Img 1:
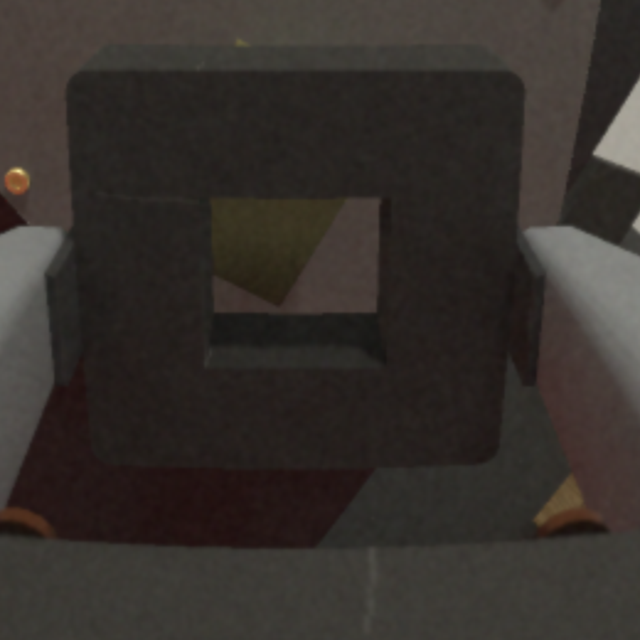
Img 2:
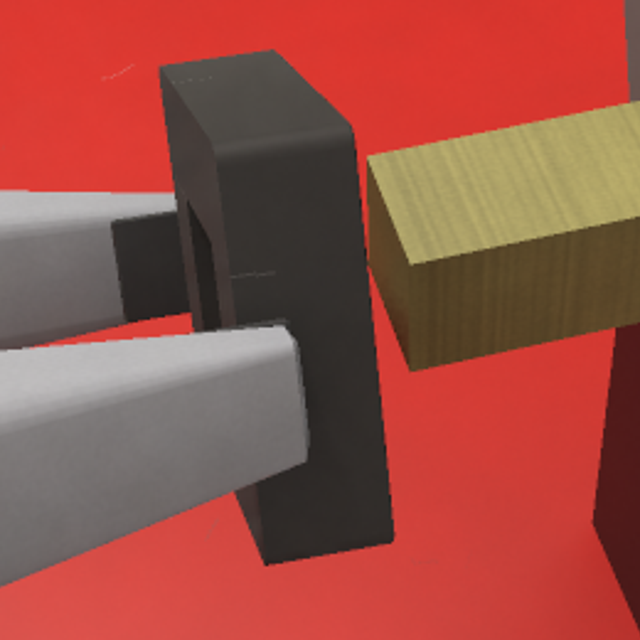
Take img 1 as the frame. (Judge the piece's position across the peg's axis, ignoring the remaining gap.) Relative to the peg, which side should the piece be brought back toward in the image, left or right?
Left
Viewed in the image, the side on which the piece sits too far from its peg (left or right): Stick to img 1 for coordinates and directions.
Right
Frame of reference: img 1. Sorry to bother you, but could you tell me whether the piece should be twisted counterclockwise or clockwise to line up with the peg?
Clockwise
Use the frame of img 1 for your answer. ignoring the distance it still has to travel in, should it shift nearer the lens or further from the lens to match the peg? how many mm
further from the lens, 1.5 mm
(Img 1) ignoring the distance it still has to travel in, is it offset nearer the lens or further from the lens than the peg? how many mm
nearer the lens, 1.5 mm
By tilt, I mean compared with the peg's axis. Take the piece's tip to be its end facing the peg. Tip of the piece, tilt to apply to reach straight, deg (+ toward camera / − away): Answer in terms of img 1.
3°
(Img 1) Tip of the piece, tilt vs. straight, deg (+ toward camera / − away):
-3°
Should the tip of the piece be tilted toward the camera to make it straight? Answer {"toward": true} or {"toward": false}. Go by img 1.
{"toward": true}
